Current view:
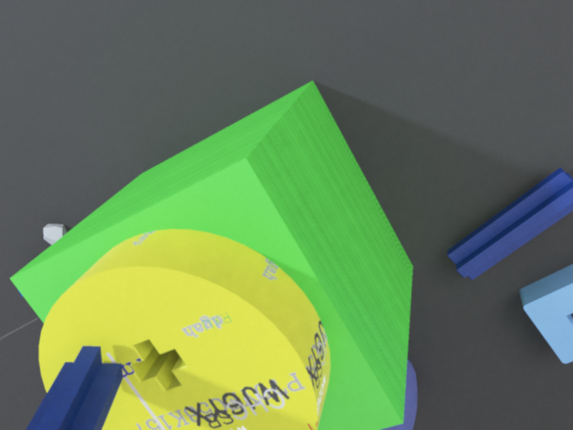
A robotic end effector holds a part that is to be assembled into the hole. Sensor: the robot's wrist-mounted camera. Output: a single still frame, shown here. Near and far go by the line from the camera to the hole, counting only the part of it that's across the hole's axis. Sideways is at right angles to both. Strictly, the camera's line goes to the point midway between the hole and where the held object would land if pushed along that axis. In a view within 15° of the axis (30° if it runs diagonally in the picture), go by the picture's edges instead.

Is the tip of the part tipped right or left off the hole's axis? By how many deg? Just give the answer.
9° left

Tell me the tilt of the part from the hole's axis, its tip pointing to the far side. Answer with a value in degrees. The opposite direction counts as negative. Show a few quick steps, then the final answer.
If it were straight, the part would be seen about 49° from end-on
It's seen about 39° from end-on
Its back end leans 49 - 39 = 10° to the near side, so its tip points to the far side
Answer: 10

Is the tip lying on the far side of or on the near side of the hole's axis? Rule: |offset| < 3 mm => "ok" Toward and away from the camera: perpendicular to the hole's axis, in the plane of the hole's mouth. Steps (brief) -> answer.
Tip at x=94, y=369, hole at x=157, y=366
Gap along the axis ≈ 5.4 mm
Pushed straight in, it lands at x=103, y=358
Its miss has a component of 23.9 px to the far side
Scale that way ≈ 2.34 px/mm
Offset = 23.9 / 2.34 = 10.2 mm
Answer: far side

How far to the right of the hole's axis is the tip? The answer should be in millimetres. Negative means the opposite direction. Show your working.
Tip at x=94, y=369, hole at x=157, y=366
Gap along the axis ≈ 5.4 mm
Pushed straight in, it lands at x=103, y=358
Its miss has a component of 48.6 px left
Scale that way ≈ 3.24 px/mm
Offset = 48.6 / 3.24 = 15.0 mm
Answer: -15.0

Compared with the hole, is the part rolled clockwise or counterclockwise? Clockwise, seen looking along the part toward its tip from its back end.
clockwise

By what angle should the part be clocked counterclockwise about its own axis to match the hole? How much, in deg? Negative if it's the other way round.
32

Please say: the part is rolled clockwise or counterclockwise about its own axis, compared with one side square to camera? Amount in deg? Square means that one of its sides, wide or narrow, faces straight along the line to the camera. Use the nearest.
26° counterclockwise
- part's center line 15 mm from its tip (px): x=78, y=401
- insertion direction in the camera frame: [0.23, -0.41, 0.88]
